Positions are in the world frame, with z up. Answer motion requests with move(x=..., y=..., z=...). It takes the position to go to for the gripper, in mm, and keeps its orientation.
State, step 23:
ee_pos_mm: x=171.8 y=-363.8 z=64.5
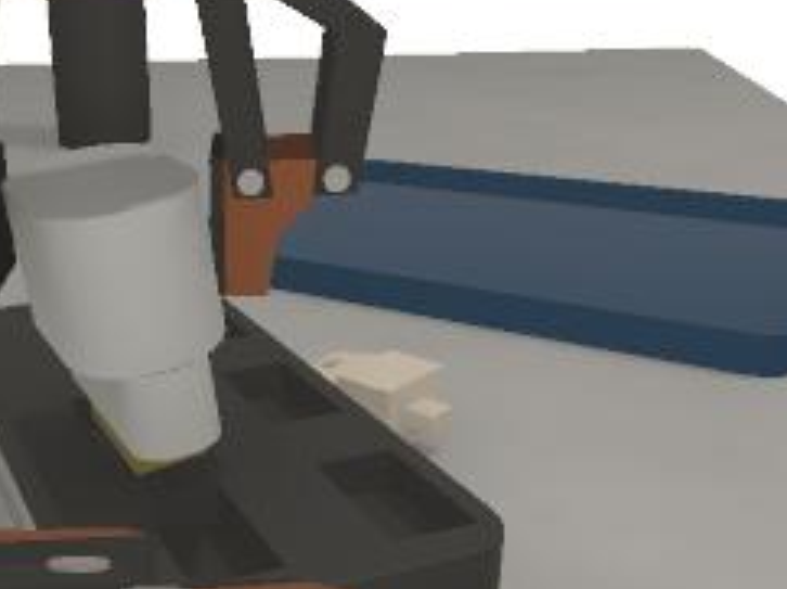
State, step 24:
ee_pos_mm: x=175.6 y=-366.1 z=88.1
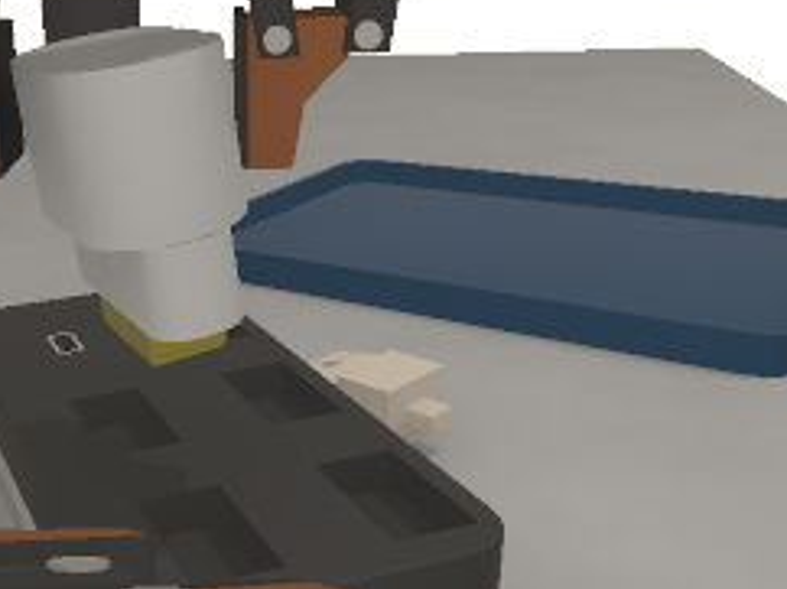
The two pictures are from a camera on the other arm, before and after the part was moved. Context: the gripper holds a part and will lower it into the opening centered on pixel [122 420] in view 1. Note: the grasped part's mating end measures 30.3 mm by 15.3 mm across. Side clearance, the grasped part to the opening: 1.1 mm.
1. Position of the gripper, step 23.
x=171.8 y=-363.8 z=64.5
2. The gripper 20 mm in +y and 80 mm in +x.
move(x=255.6, y=-346.1, z=88.1)
